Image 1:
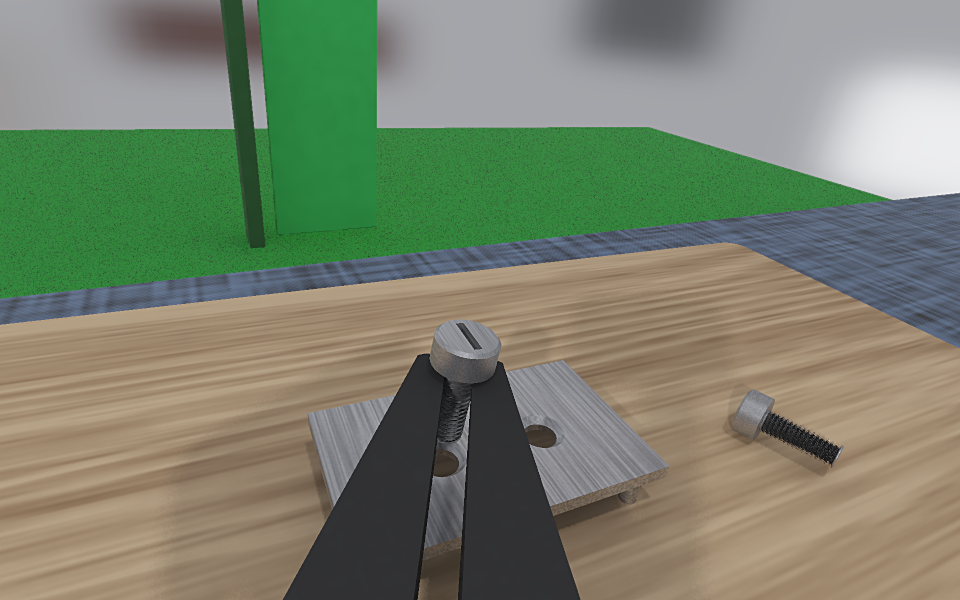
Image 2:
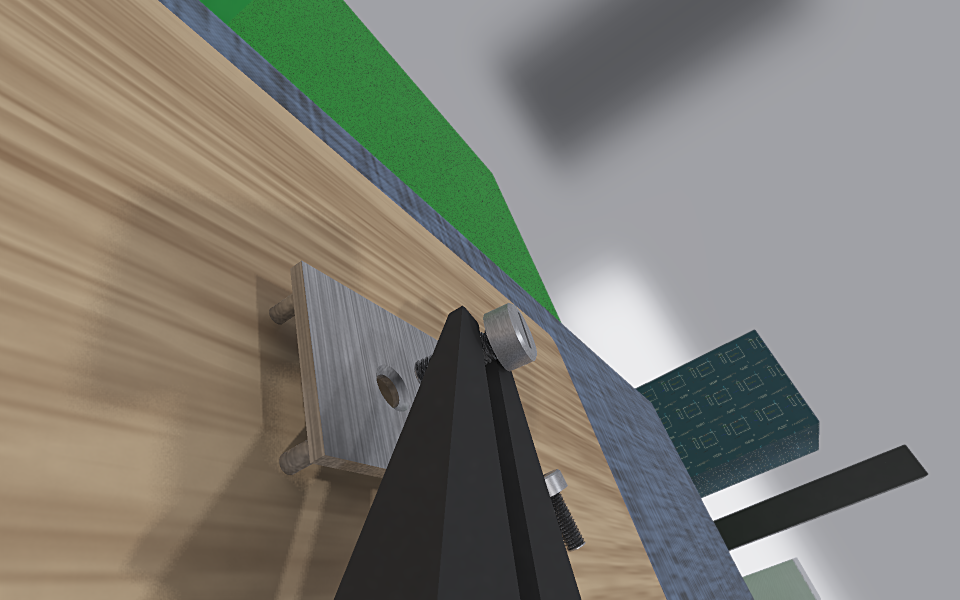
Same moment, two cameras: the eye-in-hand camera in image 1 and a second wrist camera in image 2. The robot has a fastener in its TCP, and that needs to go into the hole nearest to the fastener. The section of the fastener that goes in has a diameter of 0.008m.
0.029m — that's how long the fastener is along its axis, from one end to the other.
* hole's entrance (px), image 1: (441, 457)
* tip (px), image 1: (445, 433)
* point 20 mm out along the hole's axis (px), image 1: (446, 394)
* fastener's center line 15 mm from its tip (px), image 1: (457, 384)
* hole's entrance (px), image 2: (393, 387)
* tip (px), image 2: (421, 375)
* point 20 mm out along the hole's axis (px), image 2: (456, 351)
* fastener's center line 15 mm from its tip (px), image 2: (474, 352)
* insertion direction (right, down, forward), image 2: [-0.82, 0.50, 0.29]
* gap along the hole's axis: 8.7 mm
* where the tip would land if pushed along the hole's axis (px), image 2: (394, 391)
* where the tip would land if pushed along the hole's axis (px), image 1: (443, 459)

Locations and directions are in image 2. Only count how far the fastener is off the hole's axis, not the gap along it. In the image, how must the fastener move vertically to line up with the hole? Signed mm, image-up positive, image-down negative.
+1.0 mm

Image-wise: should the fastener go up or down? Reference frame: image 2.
Up

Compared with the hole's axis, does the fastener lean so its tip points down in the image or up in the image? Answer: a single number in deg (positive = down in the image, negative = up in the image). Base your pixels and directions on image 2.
-5

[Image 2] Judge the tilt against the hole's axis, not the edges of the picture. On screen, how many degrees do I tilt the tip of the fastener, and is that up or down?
5°, down

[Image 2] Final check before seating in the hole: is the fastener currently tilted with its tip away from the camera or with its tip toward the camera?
It is tilted with its tip 3° toward the camera.

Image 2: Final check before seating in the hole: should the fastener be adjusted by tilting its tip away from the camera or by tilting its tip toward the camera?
It should be adjusted by tilting its tip 3° away from the camera.

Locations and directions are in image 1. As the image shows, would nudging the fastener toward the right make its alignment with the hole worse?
Yes

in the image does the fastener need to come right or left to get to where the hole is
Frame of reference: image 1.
left
